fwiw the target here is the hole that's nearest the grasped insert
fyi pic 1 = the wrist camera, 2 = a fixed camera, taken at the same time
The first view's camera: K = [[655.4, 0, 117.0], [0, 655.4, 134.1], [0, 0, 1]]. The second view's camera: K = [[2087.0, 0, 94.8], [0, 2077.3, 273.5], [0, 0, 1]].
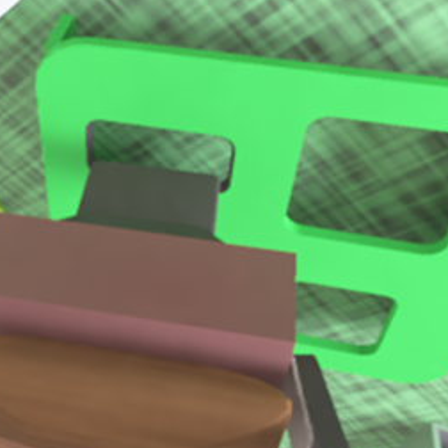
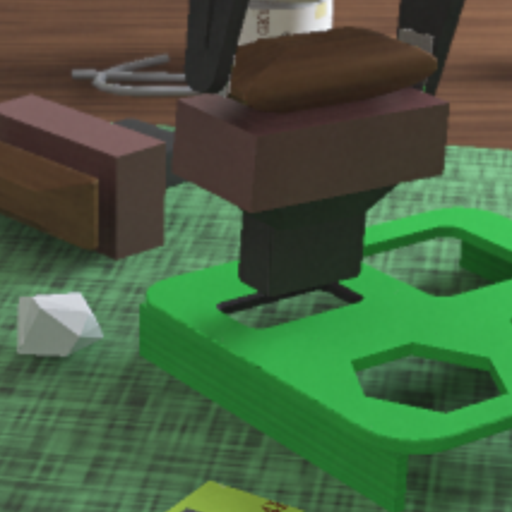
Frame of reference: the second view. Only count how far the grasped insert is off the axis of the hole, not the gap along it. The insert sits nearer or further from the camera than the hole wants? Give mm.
Nearer, 2 mm.
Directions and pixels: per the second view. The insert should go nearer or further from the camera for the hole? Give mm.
Further, 2 mm.
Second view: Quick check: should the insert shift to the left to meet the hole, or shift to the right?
It should shift to the left.
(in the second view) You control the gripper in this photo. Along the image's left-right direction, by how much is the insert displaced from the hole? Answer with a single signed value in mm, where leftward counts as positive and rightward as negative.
-2 mm
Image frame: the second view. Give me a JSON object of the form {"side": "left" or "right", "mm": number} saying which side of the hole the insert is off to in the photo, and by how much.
{"side": "right", "mm": 2}
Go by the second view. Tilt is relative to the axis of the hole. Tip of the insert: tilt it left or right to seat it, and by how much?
Right by 2°
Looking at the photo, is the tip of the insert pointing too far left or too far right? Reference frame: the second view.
It's pointing too far left.
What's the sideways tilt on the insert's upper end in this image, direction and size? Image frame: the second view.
Right, 2°
